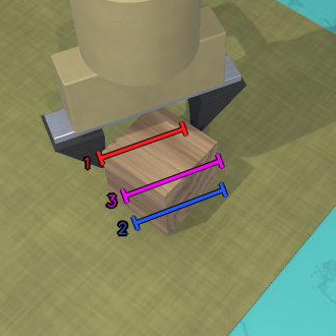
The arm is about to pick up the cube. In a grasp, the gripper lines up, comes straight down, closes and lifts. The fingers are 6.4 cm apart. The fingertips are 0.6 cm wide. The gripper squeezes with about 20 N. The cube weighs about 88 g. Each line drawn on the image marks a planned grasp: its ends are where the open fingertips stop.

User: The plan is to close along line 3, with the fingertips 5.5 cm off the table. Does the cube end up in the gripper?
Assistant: No
